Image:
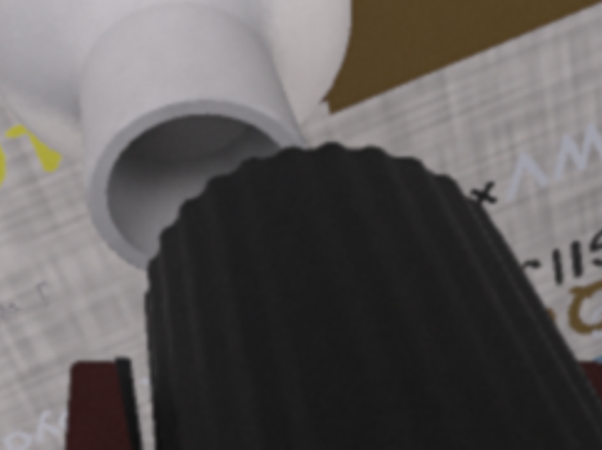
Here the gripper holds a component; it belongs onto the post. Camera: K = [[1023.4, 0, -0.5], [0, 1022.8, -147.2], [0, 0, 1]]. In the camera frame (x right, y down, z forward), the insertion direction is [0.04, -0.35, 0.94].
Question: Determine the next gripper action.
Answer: Swing the component's tail end 4° away from the viewer, pivoting on its leading end. Move the component 6 mm to the left. Then slide it straight on.

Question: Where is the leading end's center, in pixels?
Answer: (326, 300)

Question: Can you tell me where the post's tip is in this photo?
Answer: (200, 193)

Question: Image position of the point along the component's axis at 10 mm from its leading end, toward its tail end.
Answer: (365, 426)

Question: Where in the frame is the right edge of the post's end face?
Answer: (314, 167)

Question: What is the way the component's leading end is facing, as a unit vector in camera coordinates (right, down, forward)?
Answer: [0.08, -0.29, 0.95]

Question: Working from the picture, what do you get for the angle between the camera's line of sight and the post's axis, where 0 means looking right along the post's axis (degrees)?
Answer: 39°

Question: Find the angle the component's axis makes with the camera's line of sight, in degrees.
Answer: 41°

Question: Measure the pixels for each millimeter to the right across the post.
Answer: 12.9

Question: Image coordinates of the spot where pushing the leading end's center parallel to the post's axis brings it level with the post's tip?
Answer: (282, 174)
